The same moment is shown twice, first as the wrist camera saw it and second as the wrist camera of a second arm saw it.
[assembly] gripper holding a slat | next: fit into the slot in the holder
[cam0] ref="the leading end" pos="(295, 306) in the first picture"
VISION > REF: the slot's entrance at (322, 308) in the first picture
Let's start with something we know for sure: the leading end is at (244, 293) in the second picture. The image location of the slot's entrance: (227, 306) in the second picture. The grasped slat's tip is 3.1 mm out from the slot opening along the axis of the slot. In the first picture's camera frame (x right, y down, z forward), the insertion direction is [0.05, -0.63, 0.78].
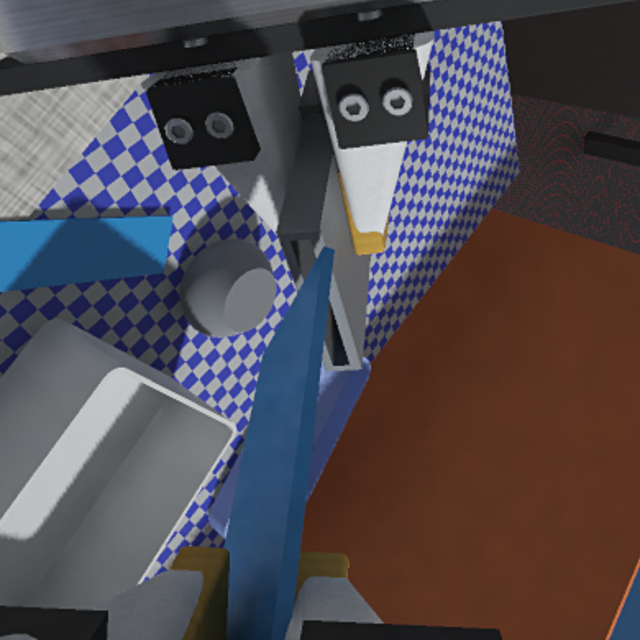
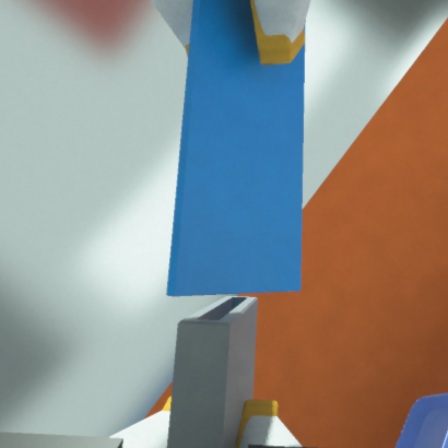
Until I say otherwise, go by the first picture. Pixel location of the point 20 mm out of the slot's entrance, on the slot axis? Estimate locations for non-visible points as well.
(309, 395)
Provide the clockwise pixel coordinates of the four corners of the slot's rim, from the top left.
(290, 241), (310, 239), (350, 365), (332, 366)
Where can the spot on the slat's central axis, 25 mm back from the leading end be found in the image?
(275, 426)
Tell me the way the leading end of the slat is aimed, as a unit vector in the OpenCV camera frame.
[0.03, -0.65, 0.76]
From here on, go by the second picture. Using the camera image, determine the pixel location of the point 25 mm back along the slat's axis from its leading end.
(250, 167)
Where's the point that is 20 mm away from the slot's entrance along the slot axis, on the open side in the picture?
(233, 208)
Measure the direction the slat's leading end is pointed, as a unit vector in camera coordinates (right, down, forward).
[-0.03, 0.97, -0.24]
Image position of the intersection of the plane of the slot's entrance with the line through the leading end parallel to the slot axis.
(243, 309)
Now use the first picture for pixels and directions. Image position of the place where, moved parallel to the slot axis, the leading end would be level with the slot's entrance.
(297, 293)
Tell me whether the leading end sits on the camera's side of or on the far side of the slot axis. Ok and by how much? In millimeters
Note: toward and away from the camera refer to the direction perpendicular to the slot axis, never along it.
3.2 mm to the camera's side
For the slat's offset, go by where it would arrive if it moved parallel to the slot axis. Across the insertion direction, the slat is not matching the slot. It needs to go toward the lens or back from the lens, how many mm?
Back from the lens, 3.2 mm.
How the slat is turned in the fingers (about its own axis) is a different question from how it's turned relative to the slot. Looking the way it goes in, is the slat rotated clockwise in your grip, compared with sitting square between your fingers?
Yes
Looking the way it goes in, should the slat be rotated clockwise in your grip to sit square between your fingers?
No
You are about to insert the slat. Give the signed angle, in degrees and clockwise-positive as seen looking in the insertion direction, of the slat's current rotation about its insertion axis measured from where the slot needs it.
+34°
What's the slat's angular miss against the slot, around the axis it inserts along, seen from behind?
34 degrees clockwise
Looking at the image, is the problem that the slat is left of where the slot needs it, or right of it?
It's left of it.
